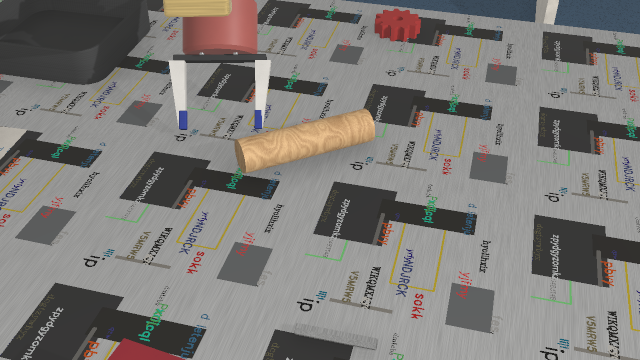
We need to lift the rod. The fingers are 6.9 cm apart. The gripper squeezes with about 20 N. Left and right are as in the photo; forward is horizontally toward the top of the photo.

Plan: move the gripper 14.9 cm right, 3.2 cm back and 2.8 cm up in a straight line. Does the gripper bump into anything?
Yes
